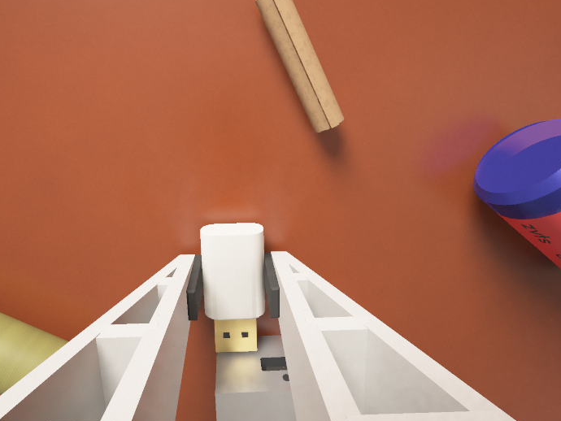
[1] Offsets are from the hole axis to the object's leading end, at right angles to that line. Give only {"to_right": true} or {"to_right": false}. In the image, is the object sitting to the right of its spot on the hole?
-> {"to_right": false}
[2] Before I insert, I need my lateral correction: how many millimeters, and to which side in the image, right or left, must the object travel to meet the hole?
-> 13 mm, right
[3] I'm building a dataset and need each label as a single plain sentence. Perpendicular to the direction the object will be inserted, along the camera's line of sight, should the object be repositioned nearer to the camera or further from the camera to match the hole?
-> It should be repositioned nearer to the camera.
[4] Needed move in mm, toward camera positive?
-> 5 mm
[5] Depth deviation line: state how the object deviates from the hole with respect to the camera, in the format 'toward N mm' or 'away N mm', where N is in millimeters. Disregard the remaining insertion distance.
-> away 5 mm
